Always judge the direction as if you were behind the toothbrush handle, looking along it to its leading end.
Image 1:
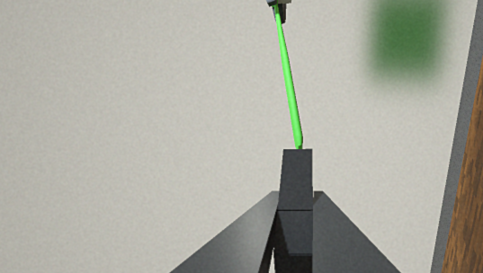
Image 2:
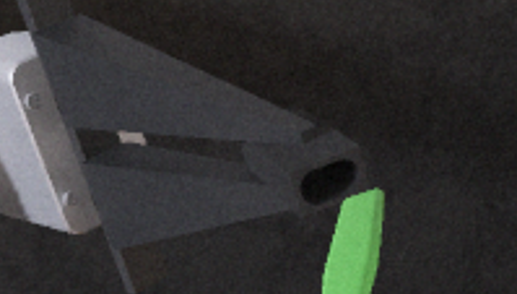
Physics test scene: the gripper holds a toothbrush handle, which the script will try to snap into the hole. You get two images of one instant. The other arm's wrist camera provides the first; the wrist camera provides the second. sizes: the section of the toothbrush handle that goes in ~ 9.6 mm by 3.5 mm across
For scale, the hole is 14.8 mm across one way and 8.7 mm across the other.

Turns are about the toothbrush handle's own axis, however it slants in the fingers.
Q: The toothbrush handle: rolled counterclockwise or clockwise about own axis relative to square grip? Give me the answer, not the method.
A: Counterclockwise
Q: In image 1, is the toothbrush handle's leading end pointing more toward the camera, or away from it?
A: Toward
